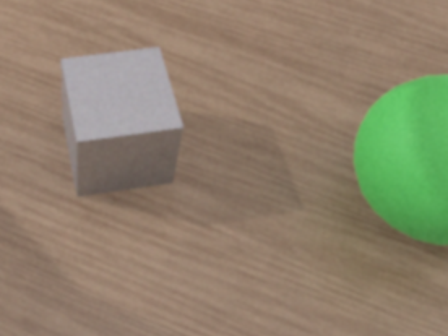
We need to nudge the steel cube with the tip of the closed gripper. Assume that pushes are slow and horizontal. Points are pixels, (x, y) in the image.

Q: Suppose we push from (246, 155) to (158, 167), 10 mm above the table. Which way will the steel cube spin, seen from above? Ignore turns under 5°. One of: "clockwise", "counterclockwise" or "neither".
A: clockwise
